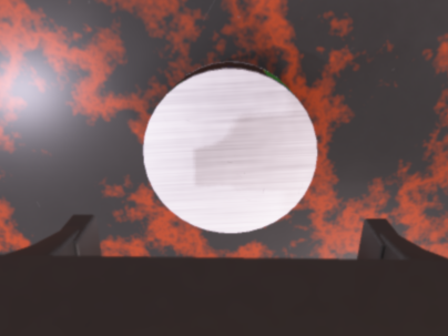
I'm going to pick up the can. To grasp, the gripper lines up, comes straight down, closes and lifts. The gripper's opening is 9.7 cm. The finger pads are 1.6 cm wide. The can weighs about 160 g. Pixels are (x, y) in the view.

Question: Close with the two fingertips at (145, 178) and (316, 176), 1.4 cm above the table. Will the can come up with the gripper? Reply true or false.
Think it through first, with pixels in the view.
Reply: Way in: clear.
The fingers overlap it by 2.1 cm from their tips.
Width at the pads: 8.1 cm
Once gripped, the pads press on it about 15° from head-on.
Weight: about 160 g
Center of mass: (230, 147), 1.9 cm horizontally from the middle of where it's gripped
The pads can hold that.
Answer: true
